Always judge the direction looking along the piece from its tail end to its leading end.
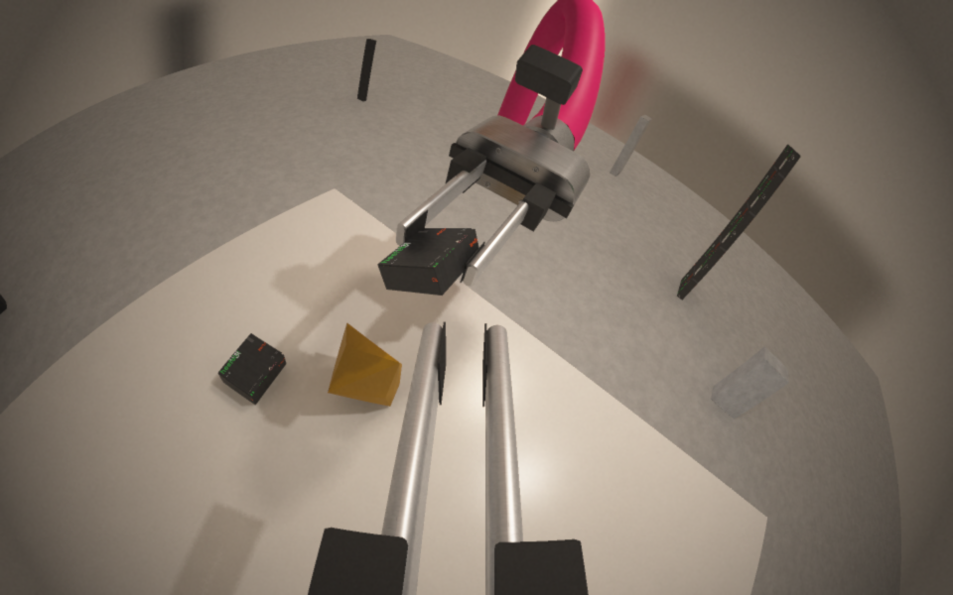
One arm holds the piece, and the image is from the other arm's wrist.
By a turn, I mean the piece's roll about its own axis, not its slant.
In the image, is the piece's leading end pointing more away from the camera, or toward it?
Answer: toward

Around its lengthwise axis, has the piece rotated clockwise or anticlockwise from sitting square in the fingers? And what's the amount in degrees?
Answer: 31° clockwise
